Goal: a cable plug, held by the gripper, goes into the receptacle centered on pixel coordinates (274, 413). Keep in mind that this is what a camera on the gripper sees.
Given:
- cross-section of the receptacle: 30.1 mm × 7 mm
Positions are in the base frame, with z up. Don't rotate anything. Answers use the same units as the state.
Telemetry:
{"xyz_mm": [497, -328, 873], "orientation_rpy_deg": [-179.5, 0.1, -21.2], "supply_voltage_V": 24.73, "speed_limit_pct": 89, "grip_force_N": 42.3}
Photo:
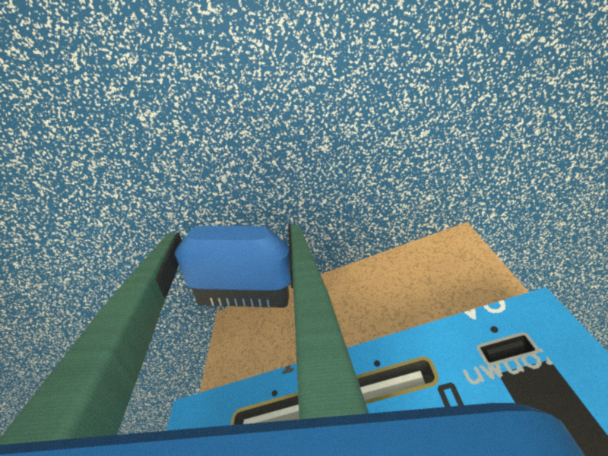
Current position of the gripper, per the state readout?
[497, -328, 873]
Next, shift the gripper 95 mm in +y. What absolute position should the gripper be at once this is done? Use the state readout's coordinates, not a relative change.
[497, -233, 873]
